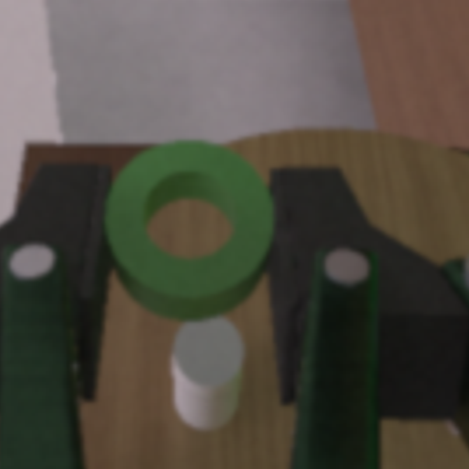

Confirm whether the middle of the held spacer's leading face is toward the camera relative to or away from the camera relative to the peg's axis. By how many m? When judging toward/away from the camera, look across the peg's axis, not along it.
Away, 0.0012 m
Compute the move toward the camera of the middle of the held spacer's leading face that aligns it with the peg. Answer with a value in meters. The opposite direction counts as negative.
0.0012
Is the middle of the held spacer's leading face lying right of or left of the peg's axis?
Left
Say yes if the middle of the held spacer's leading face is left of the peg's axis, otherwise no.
Yes
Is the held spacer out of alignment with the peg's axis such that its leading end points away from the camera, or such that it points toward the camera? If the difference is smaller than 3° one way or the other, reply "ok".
ok
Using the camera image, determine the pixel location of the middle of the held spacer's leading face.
[189, 240]
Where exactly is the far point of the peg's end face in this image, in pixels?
[209, 314]
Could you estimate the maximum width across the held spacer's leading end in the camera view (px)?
161 px
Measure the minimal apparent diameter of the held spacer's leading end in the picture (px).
153 px
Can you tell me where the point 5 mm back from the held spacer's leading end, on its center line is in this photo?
[189, 221]
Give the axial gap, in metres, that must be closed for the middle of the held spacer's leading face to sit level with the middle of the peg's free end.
0.0317 m
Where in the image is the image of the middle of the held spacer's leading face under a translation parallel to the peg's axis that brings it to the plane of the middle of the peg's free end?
[188, 340]
